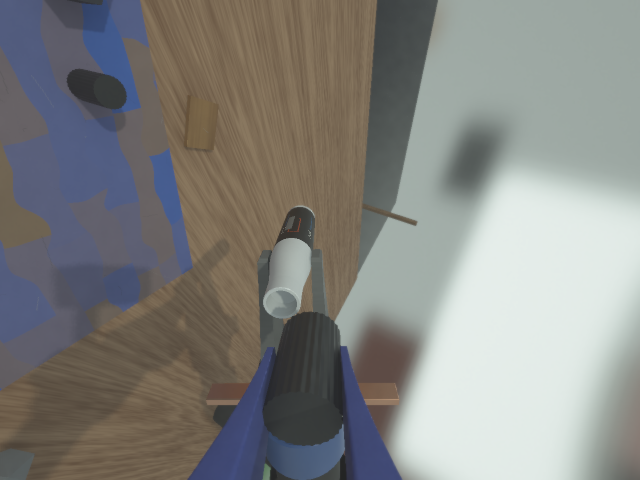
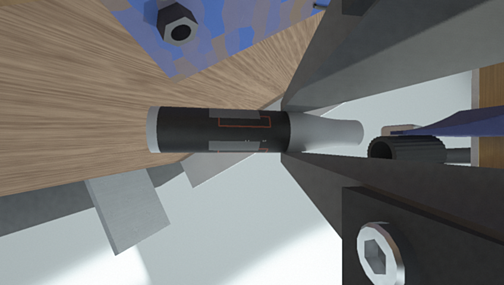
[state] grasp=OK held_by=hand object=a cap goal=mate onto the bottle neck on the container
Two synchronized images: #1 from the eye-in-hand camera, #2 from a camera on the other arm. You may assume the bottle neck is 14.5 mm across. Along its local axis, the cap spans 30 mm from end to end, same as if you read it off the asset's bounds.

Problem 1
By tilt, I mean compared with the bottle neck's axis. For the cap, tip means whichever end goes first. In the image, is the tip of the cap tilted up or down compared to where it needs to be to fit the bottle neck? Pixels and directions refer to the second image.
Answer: down
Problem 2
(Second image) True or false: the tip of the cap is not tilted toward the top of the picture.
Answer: True
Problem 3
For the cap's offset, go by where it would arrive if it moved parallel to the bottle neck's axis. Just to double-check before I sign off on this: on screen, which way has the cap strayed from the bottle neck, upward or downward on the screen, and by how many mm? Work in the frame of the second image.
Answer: Downward, 11.6 mm
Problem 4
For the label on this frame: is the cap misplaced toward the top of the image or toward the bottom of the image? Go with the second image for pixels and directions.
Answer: Bottom
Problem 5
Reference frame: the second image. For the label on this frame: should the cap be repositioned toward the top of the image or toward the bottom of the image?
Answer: Top
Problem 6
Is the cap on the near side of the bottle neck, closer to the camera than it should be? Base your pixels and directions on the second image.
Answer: Yes
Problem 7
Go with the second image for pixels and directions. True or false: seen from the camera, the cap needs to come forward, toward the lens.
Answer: False
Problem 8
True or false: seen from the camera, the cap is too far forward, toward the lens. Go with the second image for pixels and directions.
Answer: True
